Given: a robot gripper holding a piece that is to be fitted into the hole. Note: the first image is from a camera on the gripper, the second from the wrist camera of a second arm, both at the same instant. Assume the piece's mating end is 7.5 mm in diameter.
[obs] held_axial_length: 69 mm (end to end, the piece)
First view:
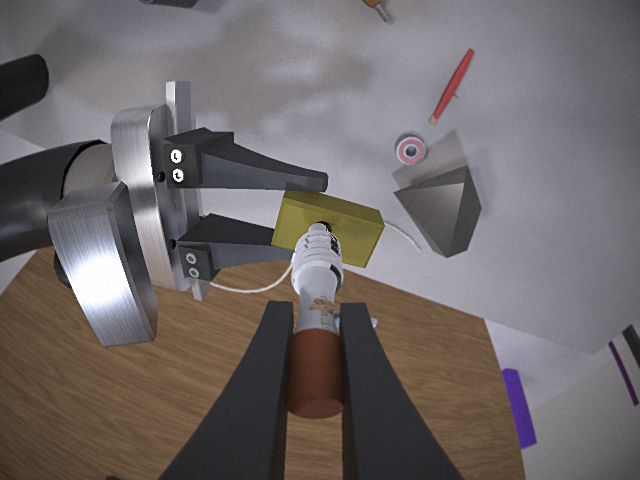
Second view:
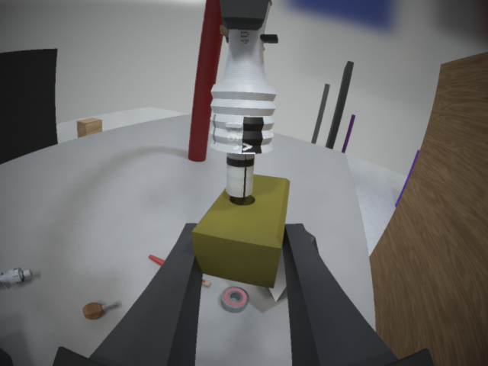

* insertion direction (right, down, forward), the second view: [-0.04, 0.92, 0.39]
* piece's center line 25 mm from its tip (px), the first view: (317, 272)
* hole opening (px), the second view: (242, 199)
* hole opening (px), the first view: (321, 230)
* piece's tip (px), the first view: (318, 231)
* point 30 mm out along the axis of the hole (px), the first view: (321, 279)
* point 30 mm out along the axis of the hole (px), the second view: (247, 95)
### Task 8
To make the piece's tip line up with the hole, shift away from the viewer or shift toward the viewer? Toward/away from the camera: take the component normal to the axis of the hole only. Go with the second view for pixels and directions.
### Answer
away
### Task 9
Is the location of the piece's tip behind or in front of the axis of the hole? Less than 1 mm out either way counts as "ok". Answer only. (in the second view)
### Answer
in front
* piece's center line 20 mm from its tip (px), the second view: (242, 121)
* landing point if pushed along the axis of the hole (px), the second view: (238, 201)
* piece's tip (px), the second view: (239, 191)
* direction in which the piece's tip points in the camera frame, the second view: [-0.05, 0.92, 0.39]
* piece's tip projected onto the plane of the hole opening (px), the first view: (318, 227)
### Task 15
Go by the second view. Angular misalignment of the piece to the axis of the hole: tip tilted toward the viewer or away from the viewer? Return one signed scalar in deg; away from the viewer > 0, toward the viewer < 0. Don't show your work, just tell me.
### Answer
0
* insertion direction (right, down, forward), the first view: [0.01, -0.52, 0.85]
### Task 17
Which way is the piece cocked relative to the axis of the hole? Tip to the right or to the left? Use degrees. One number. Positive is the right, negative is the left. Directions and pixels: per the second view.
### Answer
0
